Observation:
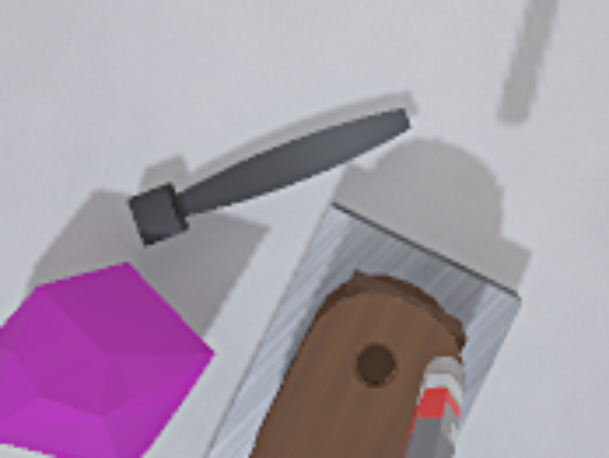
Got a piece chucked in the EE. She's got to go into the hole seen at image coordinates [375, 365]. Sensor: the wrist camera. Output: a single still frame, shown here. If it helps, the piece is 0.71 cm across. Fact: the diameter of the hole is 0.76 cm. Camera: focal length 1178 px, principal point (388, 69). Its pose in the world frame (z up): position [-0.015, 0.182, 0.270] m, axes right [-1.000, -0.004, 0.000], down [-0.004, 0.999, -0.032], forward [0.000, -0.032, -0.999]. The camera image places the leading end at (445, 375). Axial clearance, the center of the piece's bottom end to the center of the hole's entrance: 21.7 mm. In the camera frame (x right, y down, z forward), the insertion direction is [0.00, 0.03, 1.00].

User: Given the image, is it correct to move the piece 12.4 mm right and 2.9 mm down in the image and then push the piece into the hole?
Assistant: Not yet. That move goes the wrong way. Swing the piece's rear end 6 degrees right, pivoting on its leading end. Move the piece 12.4 mm left and 2.9 mm down in the image. Then guide it straight in.

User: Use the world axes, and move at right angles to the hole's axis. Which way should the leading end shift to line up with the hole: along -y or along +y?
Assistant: +y

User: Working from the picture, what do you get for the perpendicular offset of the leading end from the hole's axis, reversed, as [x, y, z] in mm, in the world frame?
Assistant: [12.4, 2.9, 0.0]

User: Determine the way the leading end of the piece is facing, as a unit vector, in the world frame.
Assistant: [-0.10, 0.00, -1.00]

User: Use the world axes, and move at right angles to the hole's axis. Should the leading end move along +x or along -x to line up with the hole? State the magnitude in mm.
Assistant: +x, 12.4 mm

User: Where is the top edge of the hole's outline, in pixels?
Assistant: (375, 345)

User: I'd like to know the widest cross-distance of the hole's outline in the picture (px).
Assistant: 39 px

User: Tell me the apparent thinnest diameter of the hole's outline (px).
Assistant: 39 px

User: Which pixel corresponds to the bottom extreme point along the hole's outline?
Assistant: (375, 384)

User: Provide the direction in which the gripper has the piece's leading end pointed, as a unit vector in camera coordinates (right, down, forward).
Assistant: [0.10, 0.03, 0.99]

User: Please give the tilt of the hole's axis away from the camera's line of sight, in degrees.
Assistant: 12 degrees

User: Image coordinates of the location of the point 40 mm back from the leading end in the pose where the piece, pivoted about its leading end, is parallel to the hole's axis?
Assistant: (458, 439)

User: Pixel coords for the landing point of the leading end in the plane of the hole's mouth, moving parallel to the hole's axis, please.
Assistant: (439, 350)

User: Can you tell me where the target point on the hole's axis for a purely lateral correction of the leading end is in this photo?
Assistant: (374, 392)
